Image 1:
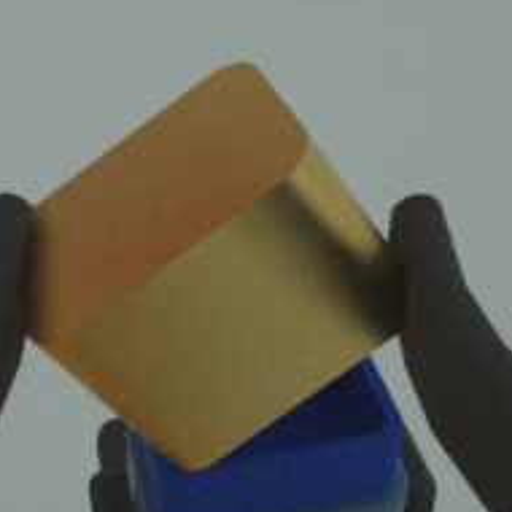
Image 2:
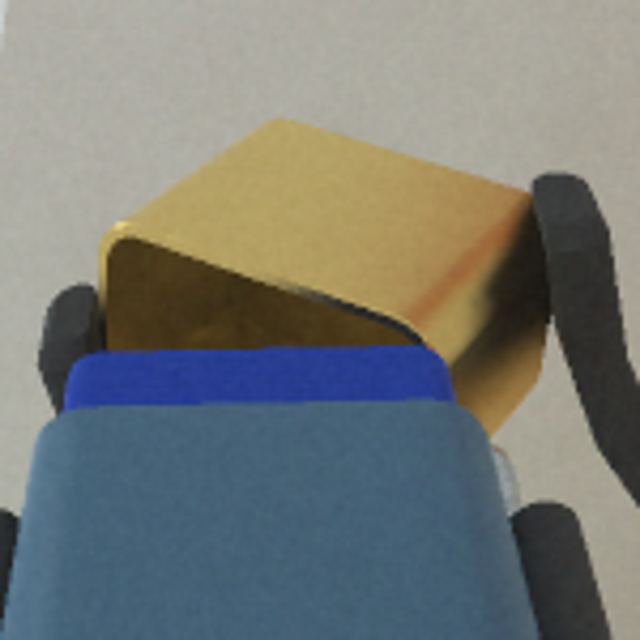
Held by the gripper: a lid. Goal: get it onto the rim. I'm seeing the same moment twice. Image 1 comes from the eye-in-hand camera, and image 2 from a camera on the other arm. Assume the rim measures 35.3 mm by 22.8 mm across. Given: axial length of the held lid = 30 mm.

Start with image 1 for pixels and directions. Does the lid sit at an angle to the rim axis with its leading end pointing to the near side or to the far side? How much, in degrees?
10° to the far side

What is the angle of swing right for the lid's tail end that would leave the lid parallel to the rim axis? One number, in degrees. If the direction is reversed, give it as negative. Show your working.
Leading end at (269, 331)
30 mm back along its center line: (147, 196)
If it were straight, that would be at (277, 149)
The difference has a component of 127.8 px left
At about 8.29 px/mm, that's 127.8 / 8.29 = 15.4 mm
Its tail end leans asin(15.4 / 30) = 31° that way, so its leading end points right
Answer: 31

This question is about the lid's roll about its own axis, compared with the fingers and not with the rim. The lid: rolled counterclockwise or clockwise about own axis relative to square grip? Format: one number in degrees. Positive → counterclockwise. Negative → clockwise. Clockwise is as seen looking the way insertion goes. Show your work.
Across its leading end, its midline runs from (154, 413) to (389, 246)
Square in the fingers, that would run from (149, 376) to (404, 281)
So it's rolled about 20° counterclockwise
Answer: 20

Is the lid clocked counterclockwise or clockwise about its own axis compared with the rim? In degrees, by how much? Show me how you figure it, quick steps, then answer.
Across its leading end, its midline runs from (154, 413) to (389, 246)
Matched to the rim, that would run from (151, 406) to (393, 252)
So it's rolled about 4° counterclockwise
Answer: 4° counterclockwise
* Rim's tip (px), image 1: (264, 395)
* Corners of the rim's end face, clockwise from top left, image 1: (131, 359), (353, 322), (411, 434), (160, 480)
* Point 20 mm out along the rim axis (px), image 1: (269, 290)
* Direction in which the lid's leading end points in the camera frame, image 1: [0.55, 0.64, 0.54]
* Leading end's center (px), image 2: (255, 384)
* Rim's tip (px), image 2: (259, 452)
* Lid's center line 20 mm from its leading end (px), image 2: (348, 299)
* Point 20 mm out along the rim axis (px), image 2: (255, 345)
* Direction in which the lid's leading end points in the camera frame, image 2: [-0.51, 0.49, -0.71]
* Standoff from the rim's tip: 13.0 mm
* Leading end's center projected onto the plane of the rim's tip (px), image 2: (257, 455)
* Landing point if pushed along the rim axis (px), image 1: (266, 397)

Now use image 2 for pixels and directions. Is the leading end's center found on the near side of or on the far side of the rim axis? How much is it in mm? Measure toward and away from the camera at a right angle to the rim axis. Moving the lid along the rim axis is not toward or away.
0.4 mm to the far side
